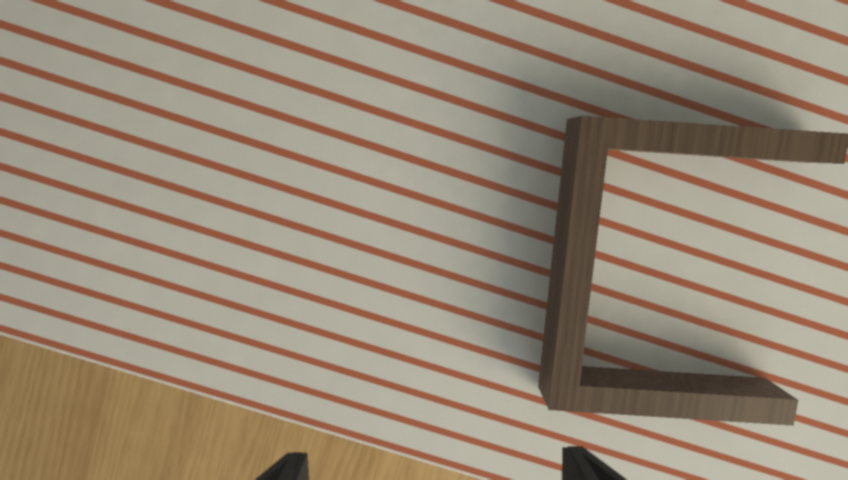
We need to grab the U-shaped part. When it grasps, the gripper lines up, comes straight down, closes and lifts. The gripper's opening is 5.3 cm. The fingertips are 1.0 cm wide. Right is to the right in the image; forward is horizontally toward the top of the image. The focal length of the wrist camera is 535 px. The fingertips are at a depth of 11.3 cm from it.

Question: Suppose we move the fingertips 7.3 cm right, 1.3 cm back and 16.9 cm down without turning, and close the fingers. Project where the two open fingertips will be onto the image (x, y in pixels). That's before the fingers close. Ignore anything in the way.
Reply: (519, 304) and (620, 301)

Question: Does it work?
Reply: Yes.
